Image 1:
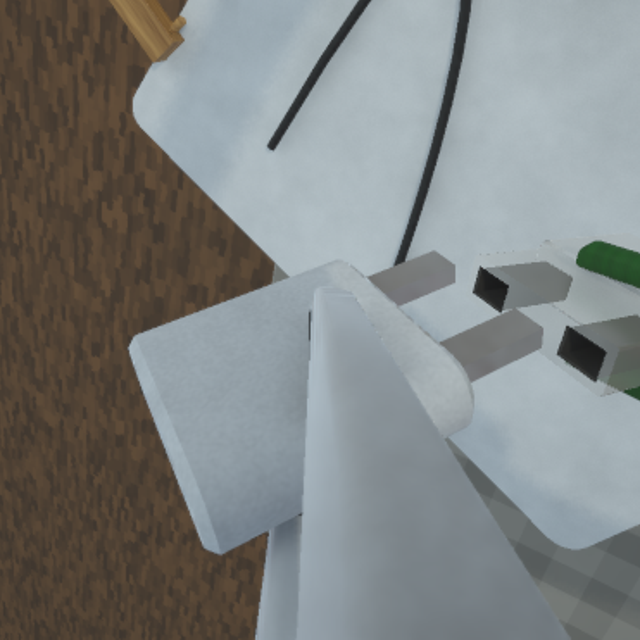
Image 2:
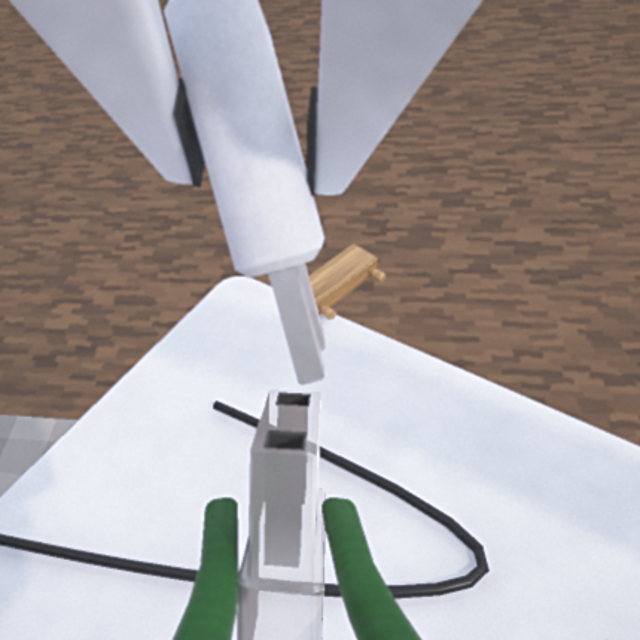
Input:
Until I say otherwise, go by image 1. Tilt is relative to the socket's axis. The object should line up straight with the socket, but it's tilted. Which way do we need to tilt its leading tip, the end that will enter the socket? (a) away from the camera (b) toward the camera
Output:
a
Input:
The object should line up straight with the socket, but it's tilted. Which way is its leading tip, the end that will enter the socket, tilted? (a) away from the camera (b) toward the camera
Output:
b
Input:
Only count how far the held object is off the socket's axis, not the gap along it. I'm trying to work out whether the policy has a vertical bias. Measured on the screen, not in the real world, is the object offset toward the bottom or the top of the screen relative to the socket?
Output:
Top
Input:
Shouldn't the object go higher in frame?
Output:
No
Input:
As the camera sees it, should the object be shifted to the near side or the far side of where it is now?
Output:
the near side
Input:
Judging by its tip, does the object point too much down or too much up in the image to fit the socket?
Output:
up
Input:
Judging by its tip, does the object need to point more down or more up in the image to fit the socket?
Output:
down
